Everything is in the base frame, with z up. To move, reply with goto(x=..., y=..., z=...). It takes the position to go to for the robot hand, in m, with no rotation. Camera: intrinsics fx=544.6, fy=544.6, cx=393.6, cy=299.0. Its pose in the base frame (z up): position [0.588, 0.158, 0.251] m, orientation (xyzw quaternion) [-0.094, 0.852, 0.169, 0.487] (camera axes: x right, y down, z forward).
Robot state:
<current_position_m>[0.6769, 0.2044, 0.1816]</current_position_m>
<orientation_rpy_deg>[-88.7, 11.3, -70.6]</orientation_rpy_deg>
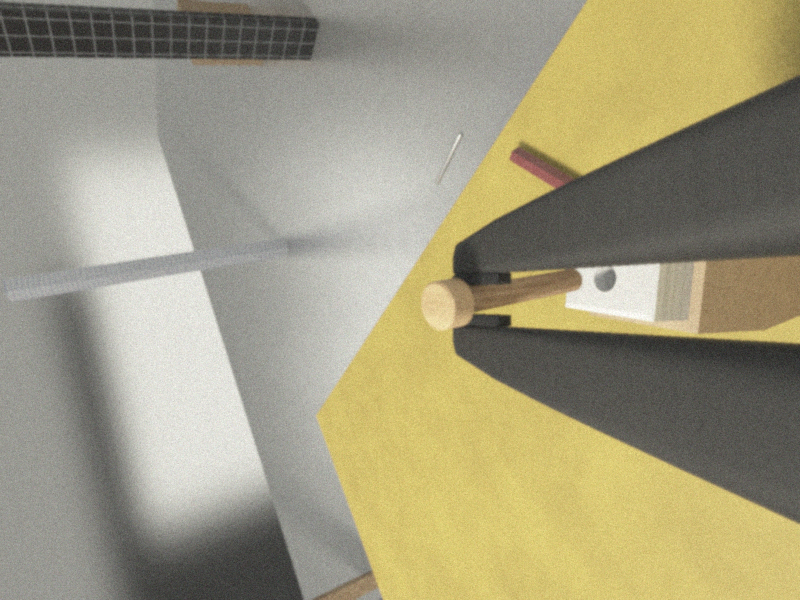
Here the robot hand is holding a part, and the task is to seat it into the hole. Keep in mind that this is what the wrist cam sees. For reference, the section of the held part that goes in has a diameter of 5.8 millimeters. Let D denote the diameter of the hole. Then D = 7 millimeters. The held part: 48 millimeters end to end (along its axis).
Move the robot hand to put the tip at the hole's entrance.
goto(x=0.6732, y=0.2043, z=0.1743)
